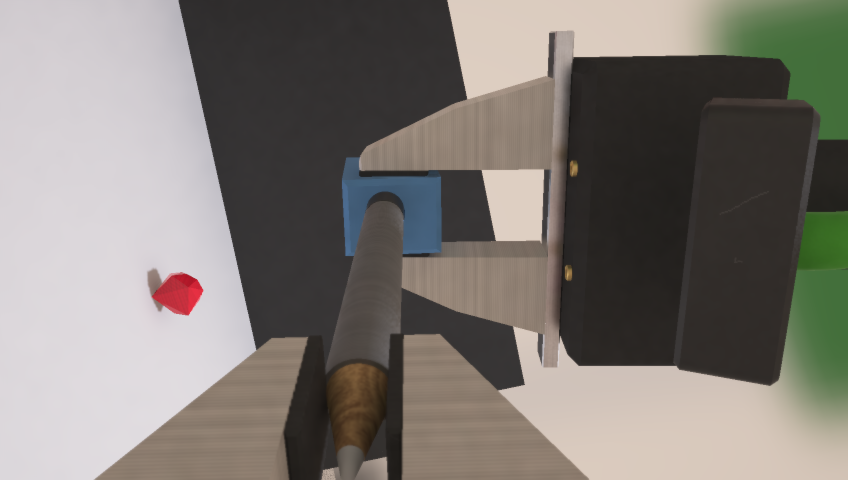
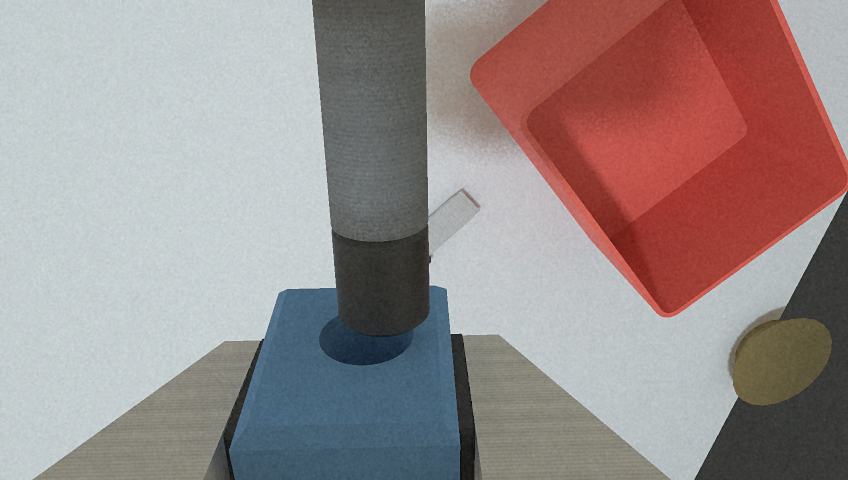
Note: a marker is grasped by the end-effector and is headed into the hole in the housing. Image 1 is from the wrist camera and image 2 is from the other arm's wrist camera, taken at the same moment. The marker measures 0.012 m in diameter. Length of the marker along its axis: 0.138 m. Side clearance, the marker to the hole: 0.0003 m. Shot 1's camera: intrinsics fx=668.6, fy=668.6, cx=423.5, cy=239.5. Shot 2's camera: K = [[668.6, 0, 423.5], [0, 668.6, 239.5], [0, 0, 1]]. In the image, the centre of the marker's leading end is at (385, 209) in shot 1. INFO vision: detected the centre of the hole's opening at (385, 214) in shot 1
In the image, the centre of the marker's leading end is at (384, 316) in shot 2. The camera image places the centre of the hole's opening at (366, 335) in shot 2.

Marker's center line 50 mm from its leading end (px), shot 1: (378, 258)
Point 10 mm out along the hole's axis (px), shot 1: (386, 222)
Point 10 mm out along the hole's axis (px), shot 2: (361, 271)
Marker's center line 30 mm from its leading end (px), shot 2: (373, 89)
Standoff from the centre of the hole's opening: 0.0029 m
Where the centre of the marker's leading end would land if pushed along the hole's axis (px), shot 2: (385, 334)
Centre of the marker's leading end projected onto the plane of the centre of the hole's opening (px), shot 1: (385, 206)
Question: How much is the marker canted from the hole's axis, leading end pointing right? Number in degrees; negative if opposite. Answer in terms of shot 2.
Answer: 0
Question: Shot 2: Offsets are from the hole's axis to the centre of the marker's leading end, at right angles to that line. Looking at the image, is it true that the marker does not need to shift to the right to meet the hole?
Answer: Yes
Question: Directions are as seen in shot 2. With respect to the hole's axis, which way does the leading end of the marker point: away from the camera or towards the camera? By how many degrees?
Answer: Towards, 3°
